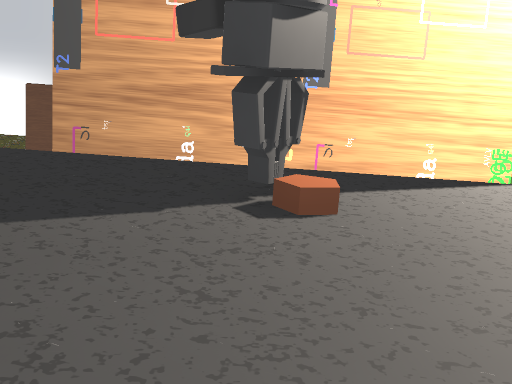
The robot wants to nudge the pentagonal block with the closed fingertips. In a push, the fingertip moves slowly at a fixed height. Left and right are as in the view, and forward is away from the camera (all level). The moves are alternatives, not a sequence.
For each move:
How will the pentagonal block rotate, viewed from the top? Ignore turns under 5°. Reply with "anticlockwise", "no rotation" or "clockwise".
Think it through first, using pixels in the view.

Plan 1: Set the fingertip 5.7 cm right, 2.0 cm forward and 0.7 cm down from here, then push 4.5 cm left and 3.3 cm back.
Center of mass: [308, 194]
Path: [337, 189] to [281, 194]
Looking along the push, its line passes 1.9 cm right of the center of mass.
Pushing on the right turns it counterclockwise.
Answer: anticlockwise

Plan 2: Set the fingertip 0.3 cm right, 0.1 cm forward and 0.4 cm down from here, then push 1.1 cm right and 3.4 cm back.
Center of mass: [308, 194]
Path: [269, 185] to [286, 197]
Looking along the push, its line passes 1.9 cm right of the center of mass.
Pushing on the right turns it counterclockwise.
Answer: anticlockwise

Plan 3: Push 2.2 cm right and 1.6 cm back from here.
Center of mass: [308, 194]
Path: [265, 180] to [295, 187]
The line of the push goes through the center of mass.
That leaves almost no lever to turn it.
Answer: no rotation

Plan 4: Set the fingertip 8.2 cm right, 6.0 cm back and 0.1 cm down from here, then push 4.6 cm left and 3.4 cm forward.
Center of mass: [308, 194]
Path: [391, 209] to [316, 192]
The line of the push goes through the center of mass.
That leaves almost no lever to turn it.
Answer: no rotation

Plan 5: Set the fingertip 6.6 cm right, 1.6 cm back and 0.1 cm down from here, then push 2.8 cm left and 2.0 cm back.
Center of mass: [308, 194]
Path: [356, 192] to [320, 195]
Looking along the push, its line passes 1.5 cm left of the center of mass.
Pushing on the left turns it clockwise.
Answer: clockwise
